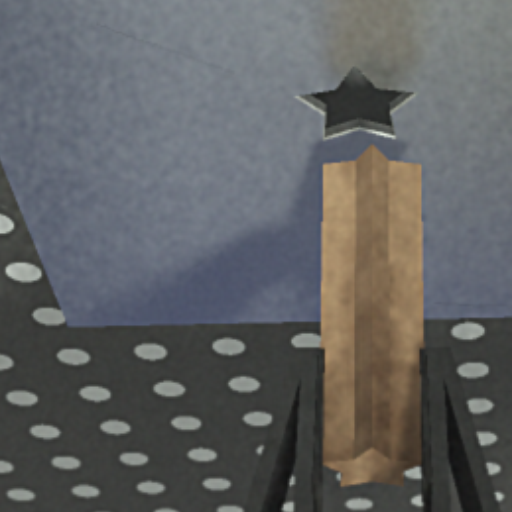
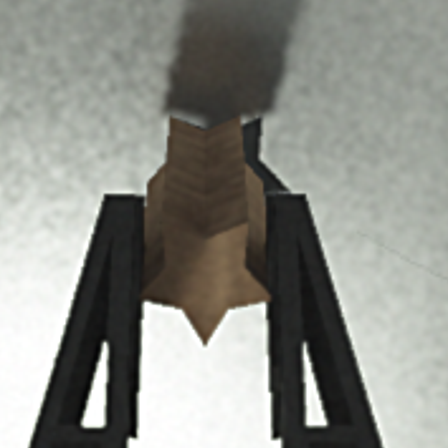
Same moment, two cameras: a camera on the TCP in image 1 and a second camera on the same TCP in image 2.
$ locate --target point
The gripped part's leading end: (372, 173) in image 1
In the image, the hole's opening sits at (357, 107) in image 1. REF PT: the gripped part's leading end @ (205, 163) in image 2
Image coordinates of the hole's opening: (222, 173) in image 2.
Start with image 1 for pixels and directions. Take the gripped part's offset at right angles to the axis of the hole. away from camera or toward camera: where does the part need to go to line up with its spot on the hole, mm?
toward camera, 3.4 mm
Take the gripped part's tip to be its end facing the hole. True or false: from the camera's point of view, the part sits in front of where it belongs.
False
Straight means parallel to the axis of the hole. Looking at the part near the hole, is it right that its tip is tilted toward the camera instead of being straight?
Yes
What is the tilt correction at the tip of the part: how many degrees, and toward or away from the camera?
3° away from the camera
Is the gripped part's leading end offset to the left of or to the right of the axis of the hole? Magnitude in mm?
Right, 1.8 mm
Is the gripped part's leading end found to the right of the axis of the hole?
Yes
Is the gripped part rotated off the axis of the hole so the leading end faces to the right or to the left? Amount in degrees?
0°
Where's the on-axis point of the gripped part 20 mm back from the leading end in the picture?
(372, 316)
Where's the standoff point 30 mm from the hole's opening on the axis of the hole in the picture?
(357, 316)
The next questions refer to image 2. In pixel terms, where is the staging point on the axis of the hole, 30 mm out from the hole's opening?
(223, 269)
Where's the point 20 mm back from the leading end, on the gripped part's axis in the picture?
(205, 216)
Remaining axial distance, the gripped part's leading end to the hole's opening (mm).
7.4 mm
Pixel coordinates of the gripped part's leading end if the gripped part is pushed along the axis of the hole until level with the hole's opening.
(205, 142)
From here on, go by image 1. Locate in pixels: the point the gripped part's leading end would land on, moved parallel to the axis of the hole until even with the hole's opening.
(371, 124)
